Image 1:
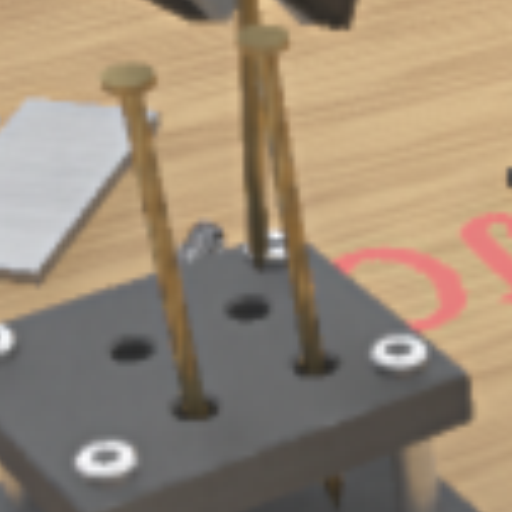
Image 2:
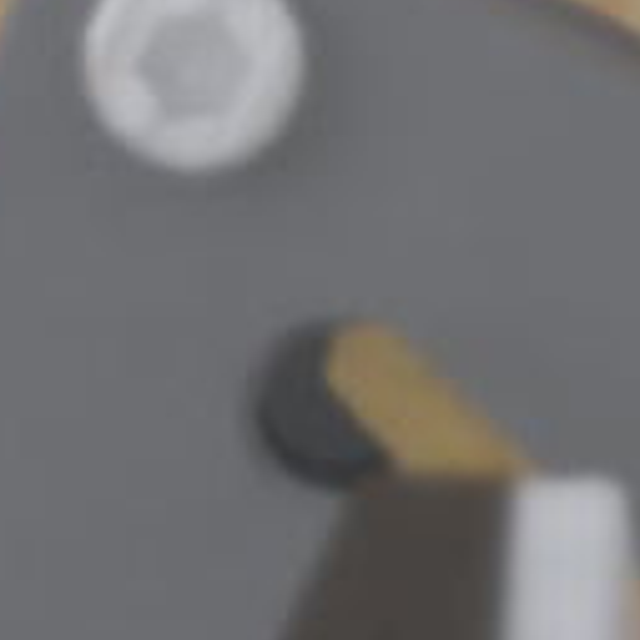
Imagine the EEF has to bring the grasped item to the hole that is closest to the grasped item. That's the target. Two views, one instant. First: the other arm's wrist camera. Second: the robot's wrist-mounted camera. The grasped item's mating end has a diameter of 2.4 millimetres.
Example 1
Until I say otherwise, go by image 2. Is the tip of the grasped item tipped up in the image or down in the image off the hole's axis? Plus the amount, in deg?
7 degrees up
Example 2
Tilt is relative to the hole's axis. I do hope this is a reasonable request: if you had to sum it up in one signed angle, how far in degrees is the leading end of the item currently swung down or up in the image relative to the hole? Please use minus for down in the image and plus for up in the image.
+7°
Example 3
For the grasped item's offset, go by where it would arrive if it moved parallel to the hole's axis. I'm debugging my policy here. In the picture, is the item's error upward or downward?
Upward
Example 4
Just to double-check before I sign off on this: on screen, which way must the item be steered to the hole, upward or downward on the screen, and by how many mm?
Downward, 2.8 mm
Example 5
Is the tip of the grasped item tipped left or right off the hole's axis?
Left
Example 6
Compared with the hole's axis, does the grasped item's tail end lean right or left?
Right
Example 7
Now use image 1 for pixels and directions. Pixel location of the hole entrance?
(249, 307)
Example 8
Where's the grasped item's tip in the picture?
(259, 271)
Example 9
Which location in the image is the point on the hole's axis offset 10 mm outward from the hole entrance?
(234, 227)
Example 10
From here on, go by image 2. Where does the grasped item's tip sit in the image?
(340, 336)
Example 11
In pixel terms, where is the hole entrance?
(339, 415)
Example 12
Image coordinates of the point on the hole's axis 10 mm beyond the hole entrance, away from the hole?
(343, 467)
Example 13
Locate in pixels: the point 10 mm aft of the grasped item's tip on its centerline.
(426, 424)
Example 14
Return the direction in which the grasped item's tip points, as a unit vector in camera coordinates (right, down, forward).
[-0.35, -0.32, 0.88]
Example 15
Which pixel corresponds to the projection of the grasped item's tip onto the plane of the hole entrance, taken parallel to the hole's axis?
(339, 322)
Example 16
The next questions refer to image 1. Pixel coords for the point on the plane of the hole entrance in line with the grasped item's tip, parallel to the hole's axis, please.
(263, 296)
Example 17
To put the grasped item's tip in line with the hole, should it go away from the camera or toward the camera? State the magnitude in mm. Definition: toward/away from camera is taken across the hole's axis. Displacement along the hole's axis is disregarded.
2.1 mm toward
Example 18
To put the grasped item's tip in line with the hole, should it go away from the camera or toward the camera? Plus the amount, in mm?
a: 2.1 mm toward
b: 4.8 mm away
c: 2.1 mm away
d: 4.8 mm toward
a
